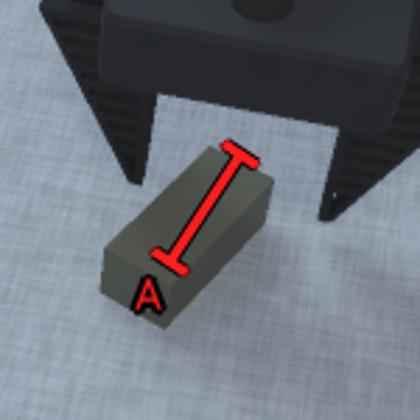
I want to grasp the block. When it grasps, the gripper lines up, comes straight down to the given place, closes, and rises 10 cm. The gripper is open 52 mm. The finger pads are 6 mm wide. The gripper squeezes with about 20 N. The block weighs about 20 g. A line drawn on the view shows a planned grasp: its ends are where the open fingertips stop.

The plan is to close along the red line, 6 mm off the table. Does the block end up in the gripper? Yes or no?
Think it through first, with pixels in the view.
Open fingertips: (169, 261) and (240, 154)
Way in: a finger hits the block at (178, 245).
Answer: No
